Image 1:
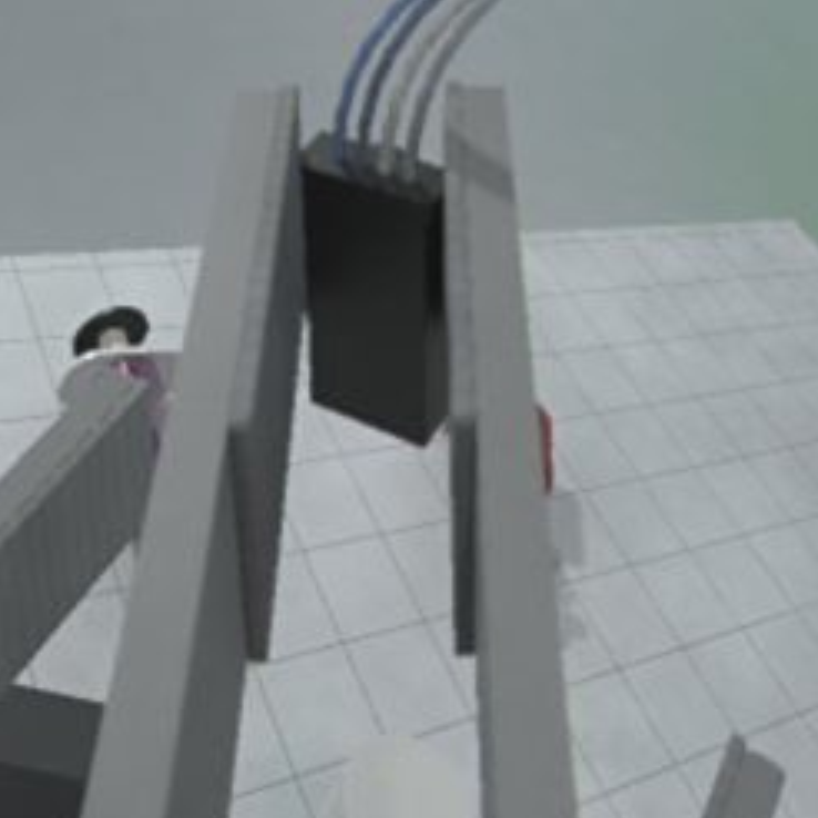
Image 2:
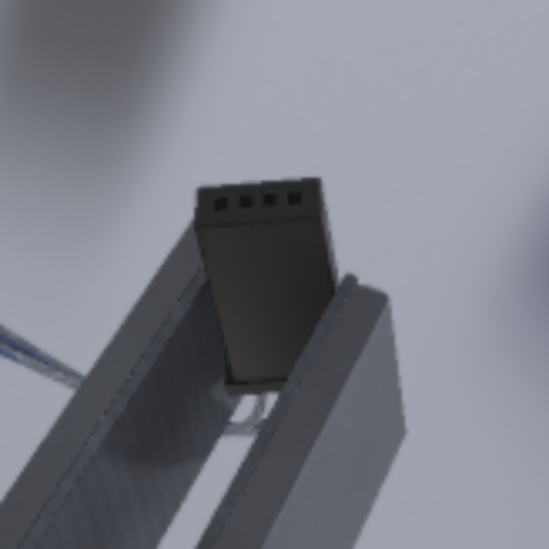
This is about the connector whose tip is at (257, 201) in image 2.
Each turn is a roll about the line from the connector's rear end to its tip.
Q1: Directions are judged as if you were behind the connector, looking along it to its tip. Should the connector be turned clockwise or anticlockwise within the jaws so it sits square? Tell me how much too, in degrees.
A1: 28° anticlockwise
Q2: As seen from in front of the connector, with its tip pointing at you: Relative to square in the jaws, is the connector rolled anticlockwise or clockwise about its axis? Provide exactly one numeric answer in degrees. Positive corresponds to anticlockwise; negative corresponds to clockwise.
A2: 28
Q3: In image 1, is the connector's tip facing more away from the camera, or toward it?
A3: away
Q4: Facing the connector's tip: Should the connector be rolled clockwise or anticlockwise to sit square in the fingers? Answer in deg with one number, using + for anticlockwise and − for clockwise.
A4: -28
